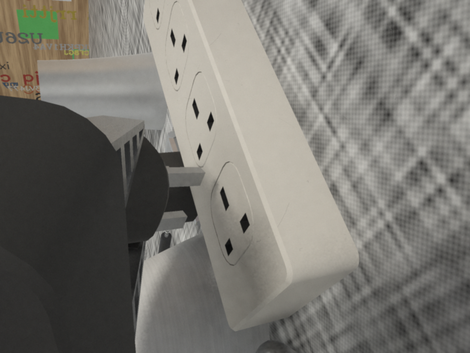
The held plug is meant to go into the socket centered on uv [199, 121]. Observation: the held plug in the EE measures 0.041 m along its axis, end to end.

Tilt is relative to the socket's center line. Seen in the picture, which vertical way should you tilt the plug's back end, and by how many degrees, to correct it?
Down, 5°
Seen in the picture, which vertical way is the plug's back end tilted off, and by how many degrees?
Up, 5°
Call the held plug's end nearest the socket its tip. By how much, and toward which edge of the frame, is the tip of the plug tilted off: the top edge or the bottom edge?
5° toward the bottom edge
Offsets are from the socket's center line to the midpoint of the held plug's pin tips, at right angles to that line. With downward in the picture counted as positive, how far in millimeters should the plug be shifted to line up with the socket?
-27.5 mm
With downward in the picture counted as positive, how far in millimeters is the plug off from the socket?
+27.5 mm
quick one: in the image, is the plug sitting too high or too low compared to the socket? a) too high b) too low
b
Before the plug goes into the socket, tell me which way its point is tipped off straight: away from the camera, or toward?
Away
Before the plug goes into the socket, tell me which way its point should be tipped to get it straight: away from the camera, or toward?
Toward
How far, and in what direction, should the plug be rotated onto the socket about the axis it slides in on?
21 degrees clockwise
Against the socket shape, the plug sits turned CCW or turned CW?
CCW
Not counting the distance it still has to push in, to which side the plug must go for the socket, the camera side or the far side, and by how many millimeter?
To the far side, 12.3 mm.
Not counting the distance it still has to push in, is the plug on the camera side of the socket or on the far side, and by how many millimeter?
On the camera side, 12.3 mm.
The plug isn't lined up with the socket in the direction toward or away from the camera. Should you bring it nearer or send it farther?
Farther
